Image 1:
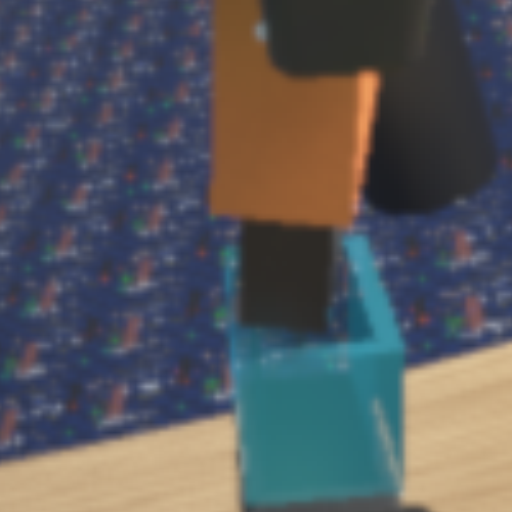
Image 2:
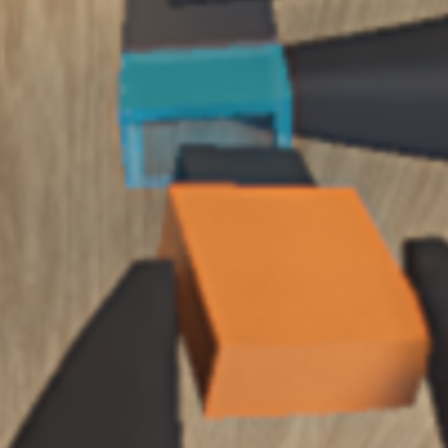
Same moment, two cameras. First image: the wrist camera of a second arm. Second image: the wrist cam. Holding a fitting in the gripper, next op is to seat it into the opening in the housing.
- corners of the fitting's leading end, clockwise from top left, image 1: (268, 223), (344, 230), (325, 335), (240, 326)
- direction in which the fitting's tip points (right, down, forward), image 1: [-0.02, 0.92, 0.39]
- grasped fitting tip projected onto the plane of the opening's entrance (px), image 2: (231, 151)
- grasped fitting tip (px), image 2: (233, 166)
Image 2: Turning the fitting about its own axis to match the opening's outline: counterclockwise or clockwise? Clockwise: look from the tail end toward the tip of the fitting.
counterclockwise
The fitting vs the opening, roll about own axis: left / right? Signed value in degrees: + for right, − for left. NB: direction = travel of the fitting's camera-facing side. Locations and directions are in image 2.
13
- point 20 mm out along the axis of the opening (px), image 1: (298, 36)
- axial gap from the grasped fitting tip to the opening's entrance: 3 mm
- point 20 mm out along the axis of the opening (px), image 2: (215, 259)
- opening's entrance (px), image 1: (307, 294)
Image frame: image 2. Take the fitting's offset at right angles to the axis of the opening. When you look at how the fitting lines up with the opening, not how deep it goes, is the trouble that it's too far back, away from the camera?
Yes
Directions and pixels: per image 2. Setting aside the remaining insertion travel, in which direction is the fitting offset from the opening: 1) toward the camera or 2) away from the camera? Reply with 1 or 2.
2
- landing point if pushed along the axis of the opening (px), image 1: (296, 312)
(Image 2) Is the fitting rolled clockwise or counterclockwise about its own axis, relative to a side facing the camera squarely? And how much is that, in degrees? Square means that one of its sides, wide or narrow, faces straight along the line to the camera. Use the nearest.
clockwise, 28°
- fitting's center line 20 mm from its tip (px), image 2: (277, 272)
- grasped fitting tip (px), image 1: (295, 276)
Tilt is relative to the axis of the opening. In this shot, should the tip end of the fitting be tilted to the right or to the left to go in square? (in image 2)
It should be tilted to the right.
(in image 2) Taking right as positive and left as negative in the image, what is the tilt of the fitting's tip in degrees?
-9°
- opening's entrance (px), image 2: (207, 145)
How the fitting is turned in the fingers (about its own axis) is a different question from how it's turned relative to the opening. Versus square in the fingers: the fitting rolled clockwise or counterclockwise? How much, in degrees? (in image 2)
clockwise, 12°
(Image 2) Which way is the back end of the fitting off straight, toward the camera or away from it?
Toward the camera, by 3°.
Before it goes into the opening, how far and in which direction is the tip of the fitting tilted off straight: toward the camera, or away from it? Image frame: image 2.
3° away from the camera
